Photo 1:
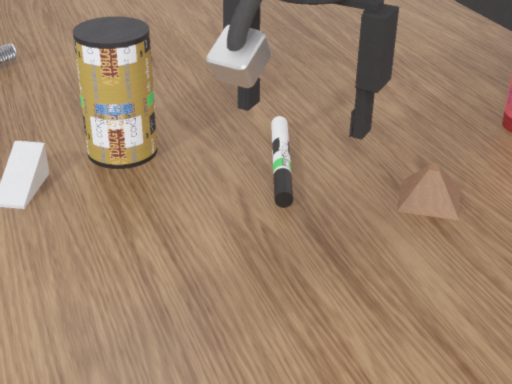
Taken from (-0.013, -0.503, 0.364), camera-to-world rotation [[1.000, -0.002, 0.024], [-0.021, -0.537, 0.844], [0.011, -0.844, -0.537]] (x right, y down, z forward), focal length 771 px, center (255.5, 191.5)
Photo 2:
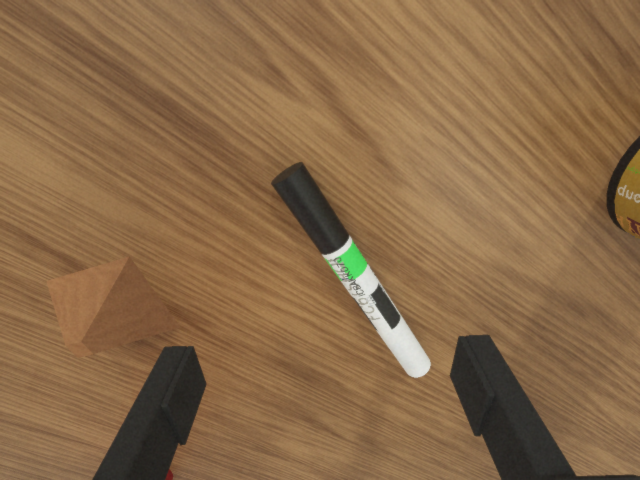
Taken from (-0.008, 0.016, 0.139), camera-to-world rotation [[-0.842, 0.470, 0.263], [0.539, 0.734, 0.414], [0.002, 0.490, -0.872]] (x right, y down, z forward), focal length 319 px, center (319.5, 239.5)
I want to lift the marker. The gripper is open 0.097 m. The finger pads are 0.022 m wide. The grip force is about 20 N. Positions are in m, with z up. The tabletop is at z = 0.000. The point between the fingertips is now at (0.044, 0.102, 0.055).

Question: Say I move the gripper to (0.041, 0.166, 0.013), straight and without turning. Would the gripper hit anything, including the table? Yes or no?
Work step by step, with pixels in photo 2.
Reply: Path of the gripper's tip: (325, 360) to (387, 362)
Height above the table: 0.055 m to 0.013 m
Nothing is in the way.
Answer: No

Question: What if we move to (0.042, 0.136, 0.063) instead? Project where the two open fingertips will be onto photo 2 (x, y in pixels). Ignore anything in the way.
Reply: (256, 426) and (495, 418)

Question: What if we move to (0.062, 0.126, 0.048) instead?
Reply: (214, 397) and (430, 389)
